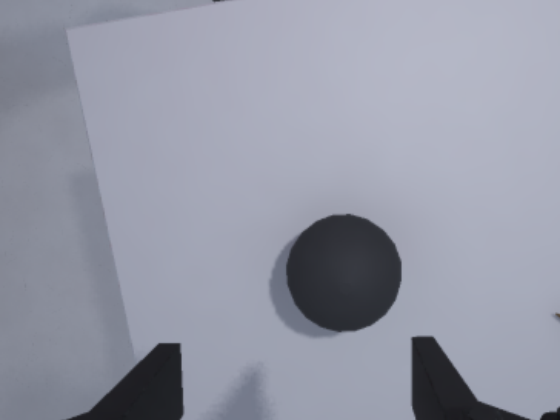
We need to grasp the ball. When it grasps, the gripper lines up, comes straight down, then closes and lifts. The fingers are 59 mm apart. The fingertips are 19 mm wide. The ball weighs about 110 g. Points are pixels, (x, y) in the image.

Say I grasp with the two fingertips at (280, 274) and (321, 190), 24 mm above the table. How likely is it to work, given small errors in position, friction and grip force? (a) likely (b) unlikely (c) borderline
b
